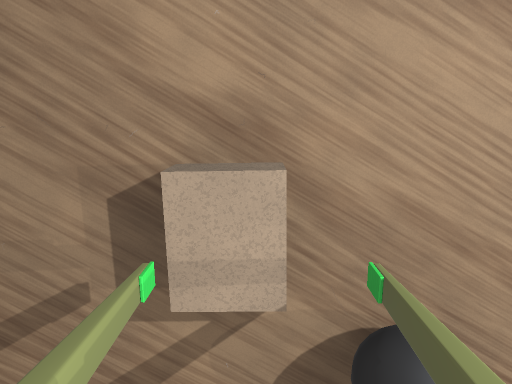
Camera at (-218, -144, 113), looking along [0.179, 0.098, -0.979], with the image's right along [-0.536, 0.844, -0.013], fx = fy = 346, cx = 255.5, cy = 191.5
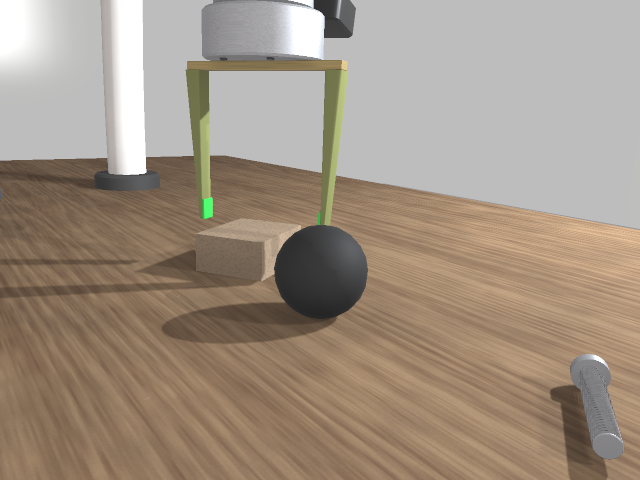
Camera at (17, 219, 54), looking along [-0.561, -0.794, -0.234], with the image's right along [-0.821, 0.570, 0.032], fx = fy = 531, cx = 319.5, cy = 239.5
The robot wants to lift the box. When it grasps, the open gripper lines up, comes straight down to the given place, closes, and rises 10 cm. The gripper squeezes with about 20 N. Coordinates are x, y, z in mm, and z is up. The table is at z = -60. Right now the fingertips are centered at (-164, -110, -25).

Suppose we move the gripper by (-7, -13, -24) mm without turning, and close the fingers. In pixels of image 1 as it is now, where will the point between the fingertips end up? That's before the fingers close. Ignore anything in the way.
(245, 228)

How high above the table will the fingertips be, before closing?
11 mm

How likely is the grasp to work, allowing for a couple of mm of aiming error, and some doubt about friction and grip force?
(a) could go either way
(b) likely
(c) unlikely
b

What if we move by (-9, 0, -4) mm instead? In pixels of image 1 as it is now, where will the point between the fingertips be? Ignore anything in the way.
(272, 253)

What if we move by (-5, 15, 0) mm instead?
(296, 282)

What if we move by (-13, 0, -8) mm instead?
(276, 242)
